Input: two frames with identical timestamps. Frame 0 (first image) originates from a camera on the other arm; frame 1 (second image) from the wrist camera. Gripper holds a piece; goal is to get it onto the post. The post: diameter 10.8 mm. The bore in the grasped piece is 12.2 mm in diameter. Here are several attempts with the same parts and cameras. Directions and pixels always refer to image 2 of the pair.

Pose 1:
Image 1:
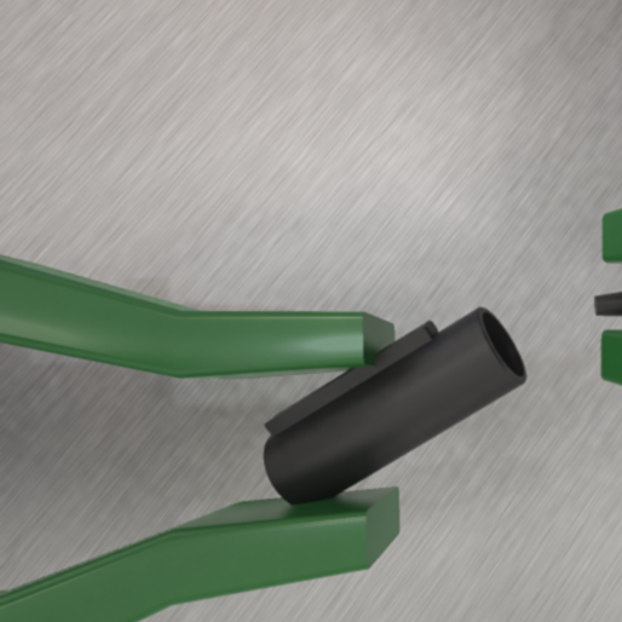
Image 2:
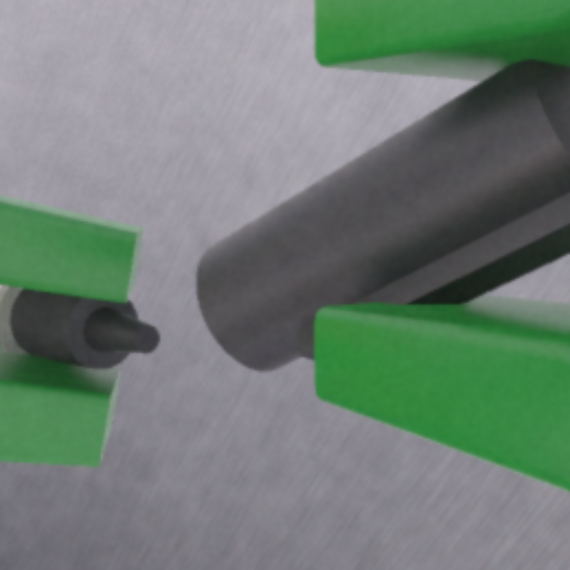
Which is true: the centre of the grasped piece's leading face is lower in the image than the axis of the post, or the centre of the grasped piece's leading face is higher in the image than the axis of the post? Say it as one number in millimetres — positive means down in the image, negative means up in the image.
-5.4
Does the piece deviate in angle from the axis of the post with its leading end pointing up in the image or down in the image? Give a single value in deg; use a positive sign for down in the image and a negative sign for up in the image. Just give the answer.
28
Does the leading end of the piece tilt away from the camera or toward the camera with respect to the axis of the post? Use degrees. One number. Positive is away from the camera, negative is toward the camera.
-9
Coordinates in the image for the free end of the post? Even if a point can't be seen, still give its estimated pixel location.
(147,339)
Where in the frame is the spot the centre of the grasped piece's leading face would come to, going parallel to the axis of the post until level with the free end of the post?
(173,295)

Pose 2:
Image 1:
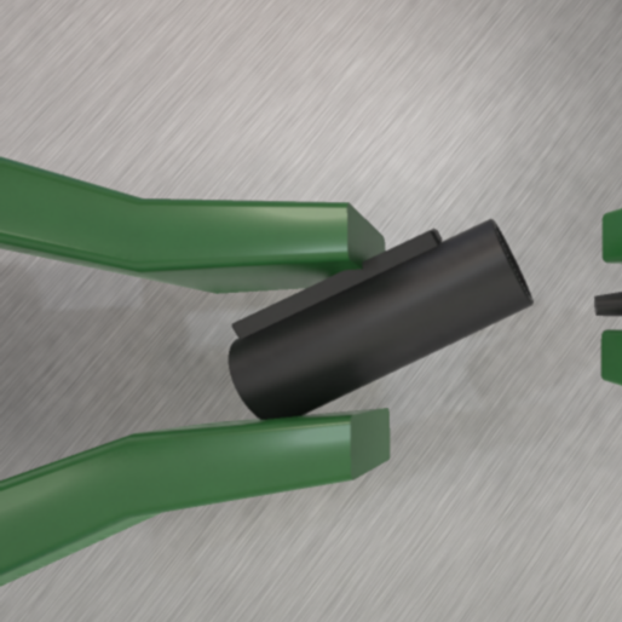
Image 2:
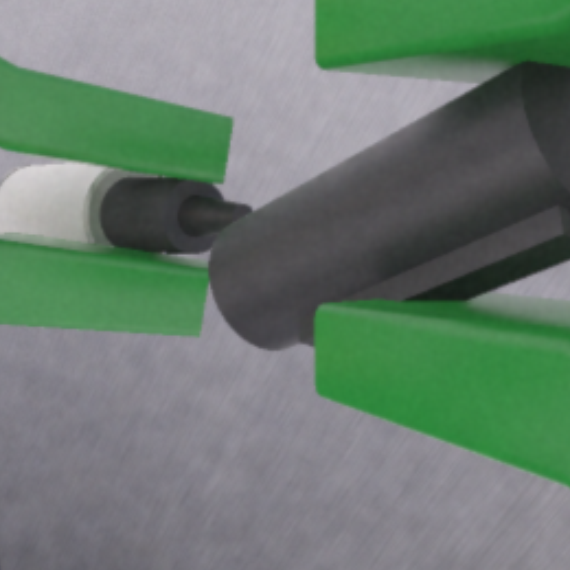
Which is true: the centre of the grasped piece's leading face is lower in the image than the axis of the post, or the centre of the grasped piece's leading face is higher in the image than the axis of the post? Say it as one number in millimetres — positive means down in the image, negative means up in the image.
7.4
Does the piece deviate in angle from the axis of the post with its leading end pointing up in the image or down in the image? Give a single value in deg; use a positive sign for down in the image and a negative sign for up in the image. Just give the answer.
22
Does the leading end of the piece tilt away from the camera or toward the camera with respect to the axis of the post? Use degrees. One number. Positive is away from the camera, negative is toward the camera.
-6
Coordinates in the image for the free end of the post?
(243,217)
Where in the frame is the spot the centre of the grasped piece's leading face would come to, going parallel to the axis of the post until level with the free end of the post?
(199,277)

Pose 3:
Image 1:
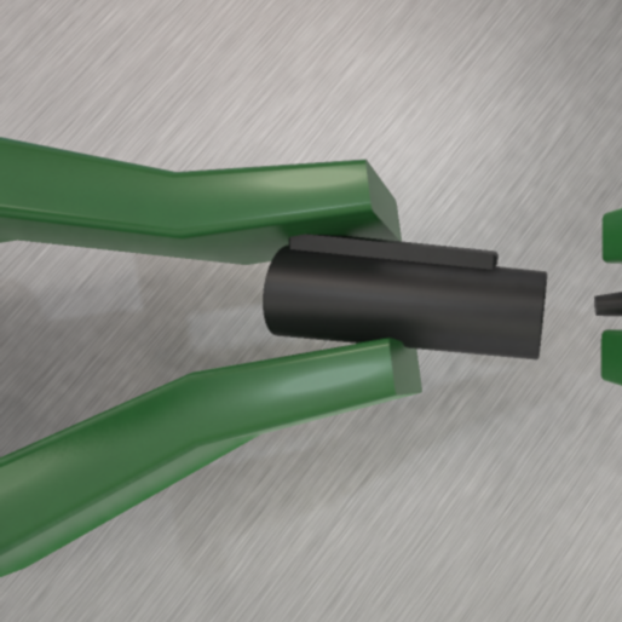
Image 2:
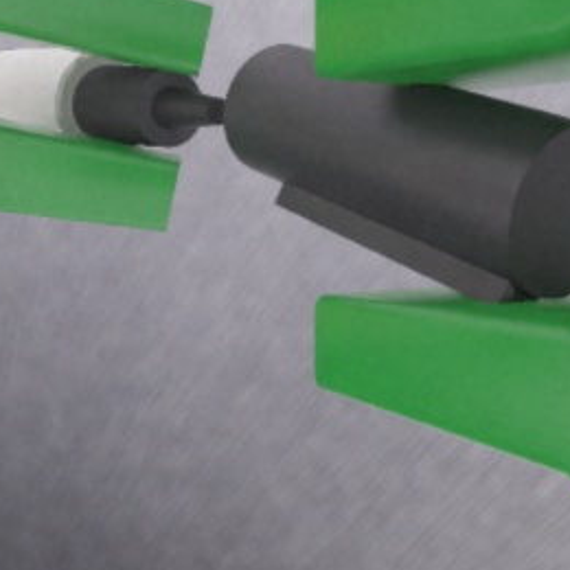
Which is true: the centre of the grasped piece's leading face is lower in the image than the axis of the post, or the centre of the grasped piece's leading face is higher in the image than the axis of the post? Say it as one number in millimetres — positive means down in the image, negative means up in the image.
-0.7
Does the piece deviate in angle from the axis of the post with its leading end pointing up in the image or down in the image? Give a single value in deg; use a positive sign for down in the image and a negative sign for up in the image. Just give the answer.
-10
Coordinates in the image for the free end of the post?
(218,111)
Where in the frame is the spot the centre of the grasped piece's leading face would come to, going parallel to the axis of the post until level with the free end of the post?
(235,106)
